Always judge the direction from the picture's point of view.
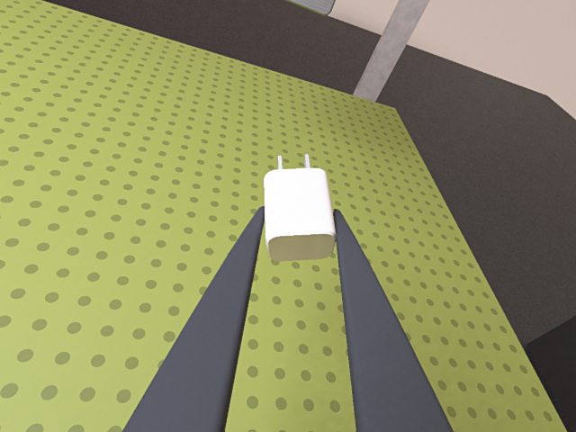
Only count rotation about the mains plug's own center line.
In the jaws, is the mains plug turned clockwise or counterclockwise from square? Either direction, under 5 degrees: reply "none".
none
